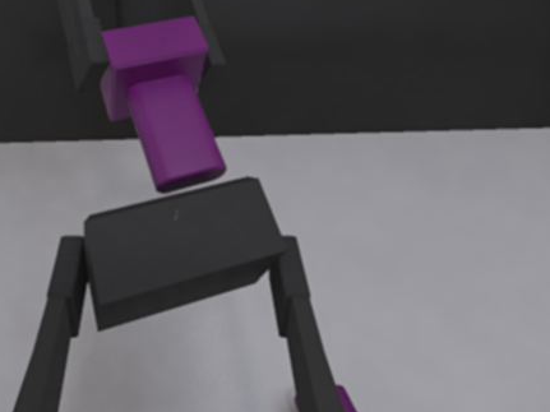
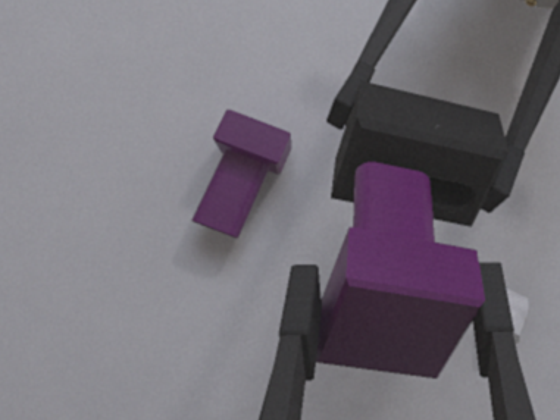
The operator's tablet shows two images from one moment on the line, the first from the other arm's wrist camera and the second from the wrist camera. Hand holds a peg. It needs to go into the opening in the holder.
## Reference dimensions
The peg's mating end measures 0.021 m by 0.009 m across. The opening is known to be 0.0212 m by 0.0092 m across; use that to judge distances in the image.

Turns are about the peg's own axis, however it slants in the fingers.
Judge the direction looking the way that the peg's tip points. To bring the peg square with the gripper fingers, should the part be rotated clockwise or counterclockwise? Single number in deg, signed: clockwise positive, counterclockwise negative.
-17.1
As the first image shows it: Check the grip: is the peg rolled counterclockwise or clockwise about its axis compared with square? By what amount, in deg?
17.1 deg counterclockwise
